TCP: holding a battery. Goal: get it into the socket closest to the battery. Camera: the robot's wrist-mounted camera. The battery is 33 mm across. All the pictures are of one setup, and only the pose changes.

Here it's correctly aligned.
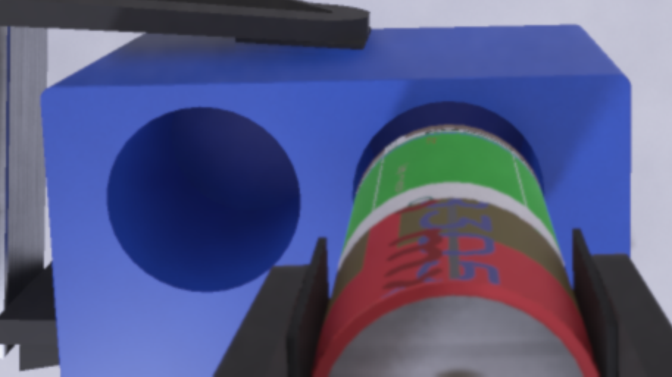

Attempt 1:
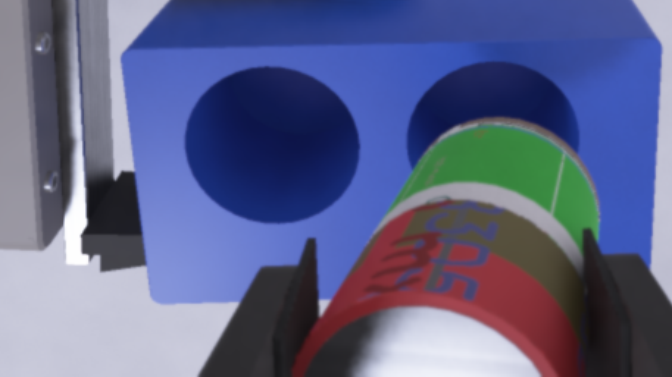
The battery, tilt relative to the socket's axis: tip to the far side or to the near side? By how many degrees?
far side, 9 degrees
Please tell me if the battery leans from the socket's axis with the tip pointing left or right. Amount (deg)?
right, 11 degrees
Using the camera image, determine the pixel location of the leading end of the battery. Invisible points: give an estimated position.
x=502, y=209

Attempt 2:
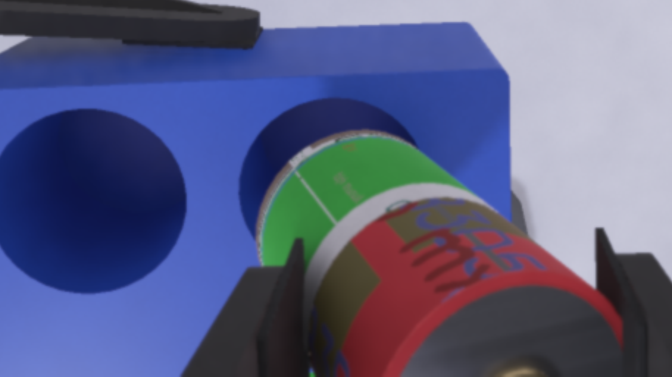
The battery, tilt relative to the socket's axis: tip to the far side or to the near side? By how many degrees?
far side, 1 degree
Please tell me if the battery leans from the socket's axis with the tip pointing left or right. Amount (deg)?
left, 16 degrees
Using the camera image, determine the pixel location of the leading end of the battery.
x=353, y=224

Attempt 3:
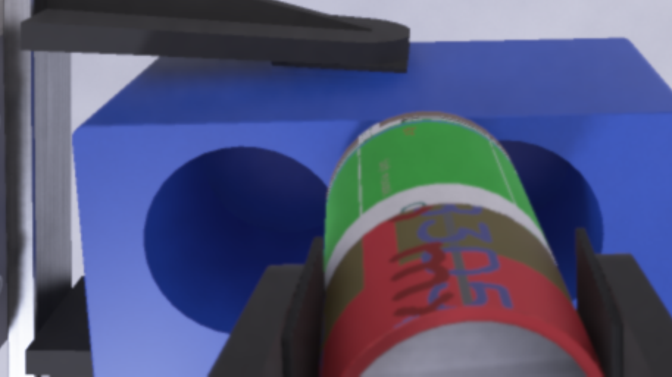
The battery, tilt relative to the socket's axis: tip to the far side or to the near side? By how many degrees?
near side, 2 degrees
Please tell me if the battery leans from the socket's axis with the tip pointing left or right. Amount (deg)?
left, 5 degrees
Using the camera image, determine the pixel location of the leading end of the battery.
x=423, y=201

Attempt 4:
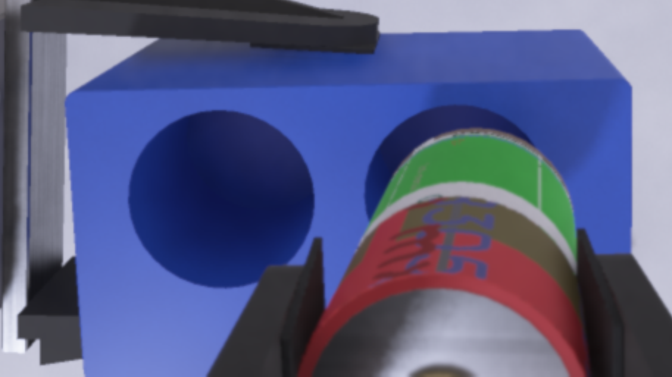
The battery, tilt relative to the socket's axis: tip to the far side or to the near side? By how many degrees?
far side, 2 degrees
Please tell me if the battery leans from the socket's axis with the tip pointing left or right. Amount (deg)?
right, 6 degrees
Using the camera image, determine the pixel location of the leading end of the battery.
x=477, y=221

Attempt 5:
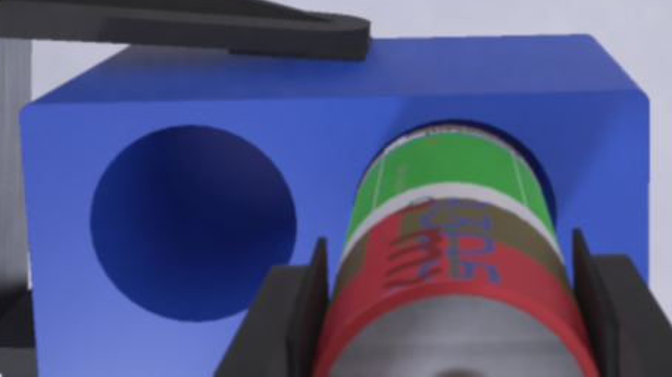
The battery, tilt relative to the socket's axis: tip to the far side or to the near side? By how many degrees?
0 degrees
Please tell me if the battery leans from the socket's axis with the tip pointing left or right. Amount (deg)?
0 degrees
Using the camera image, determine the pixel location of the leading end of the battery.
x=449, y=217
